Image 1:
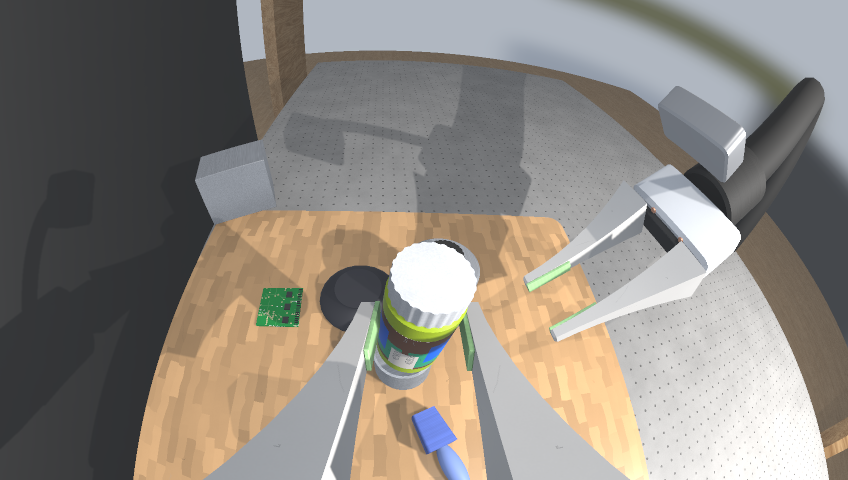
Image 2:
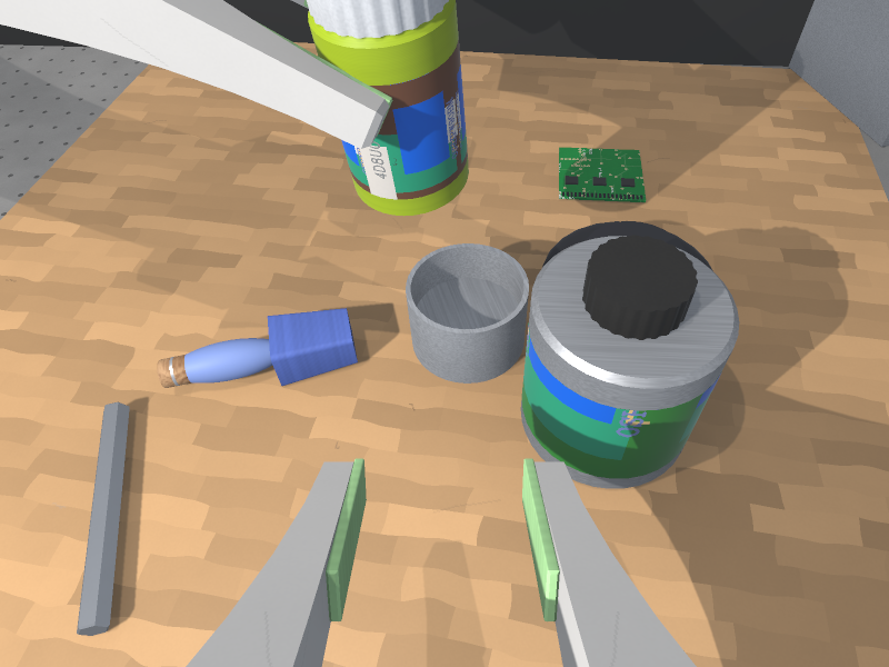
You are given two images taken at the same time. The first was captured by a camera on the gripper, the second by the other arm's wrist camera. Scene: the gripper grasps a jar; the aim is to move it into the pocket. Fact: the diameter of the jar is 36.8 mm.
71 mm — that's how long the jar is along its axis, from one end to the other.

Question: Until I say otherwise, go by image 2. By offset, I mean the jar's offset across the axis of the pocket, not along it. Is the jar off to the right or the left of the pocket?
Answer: It's off to the left.
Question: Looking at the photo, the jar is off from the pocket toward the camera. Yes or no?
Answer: No
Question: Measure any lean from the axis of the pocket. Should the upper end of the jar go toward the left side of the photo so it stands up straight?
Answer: No
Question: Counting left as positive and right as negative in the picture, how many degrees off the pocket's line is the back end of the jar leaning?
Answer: 3.1°
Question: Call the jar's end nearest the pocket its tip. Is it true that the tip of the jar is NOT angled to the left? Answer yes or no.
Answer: yes
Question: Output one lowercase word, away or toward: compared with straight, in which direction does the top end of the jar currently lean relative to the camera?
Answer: toward
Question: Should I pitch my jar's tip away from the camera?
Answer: No.
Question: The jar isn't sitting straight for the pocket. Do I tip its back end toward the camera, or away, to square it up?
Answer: Away
